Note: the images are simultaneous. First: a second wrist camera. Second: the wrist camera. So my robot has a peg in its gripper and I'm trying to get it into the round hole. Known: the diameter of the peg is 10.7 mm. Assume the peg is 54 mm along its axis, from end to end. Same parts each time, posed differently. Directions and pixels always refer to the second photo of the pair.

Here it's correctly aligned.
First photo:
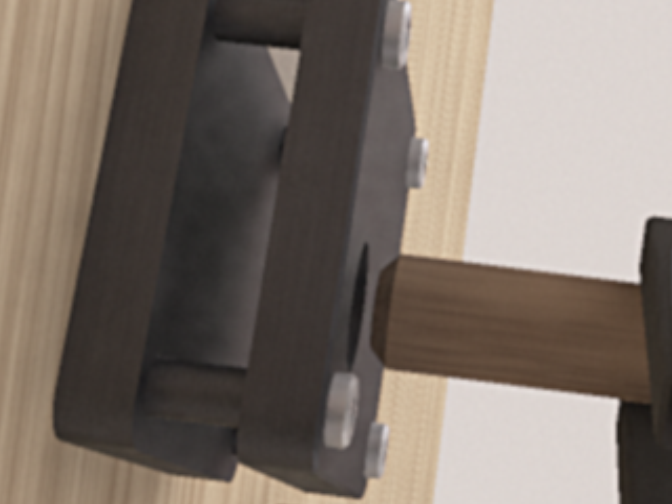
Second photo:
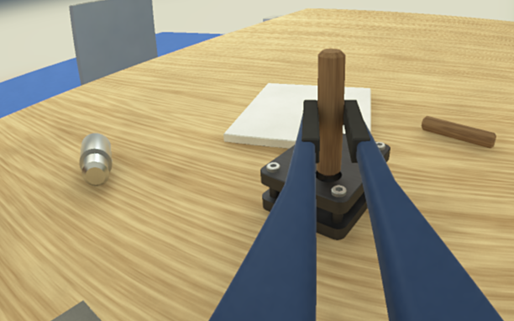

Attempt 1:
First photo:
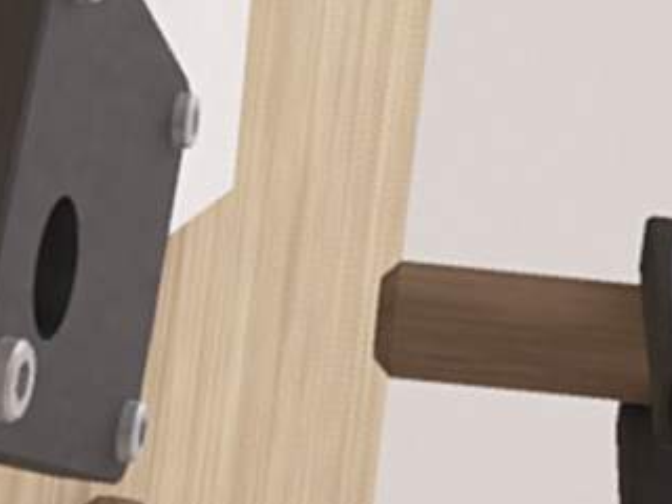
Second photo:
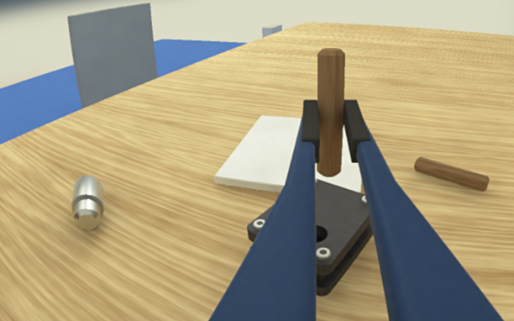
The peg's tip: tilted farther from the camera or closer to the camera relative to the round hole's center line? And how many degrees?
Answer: closer, 2 degrees
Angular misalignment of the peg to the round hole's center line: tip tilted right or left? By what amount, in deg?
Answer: 0 degrees
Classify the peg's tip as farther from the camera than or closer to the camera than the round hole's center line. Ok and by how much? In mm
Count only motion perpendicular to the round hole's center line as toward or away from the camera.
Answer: farther, 11.3 mm
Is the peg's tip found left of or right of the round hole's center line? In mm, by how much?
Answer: right, 5.3 mm

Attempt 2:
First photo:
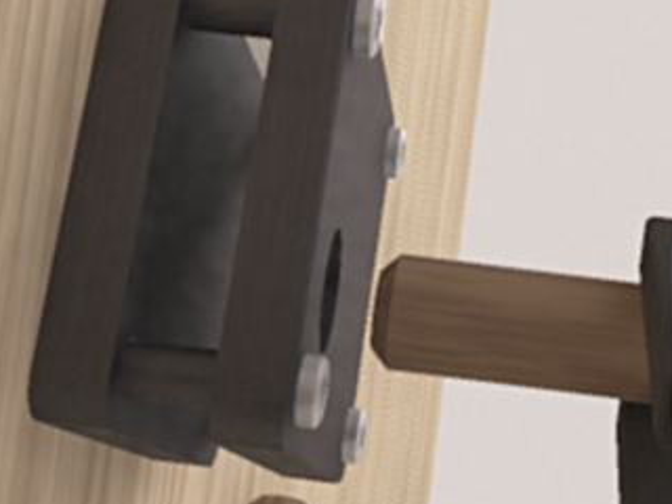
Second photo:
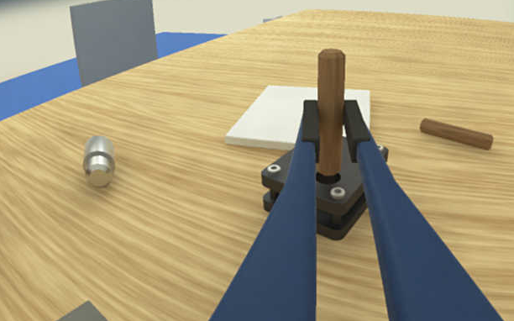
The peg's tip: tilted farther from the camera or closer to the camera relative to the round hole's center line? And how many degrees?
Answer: 0 degrees
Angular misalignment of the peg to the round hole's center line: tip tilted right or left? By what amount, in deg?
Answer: 0 degrees
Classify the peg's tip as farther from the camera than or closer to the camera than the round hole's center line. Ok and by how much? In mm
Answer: closer, 2.6 mm
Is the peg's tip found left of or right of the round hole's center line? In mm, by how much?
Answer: right, 0.3 mm
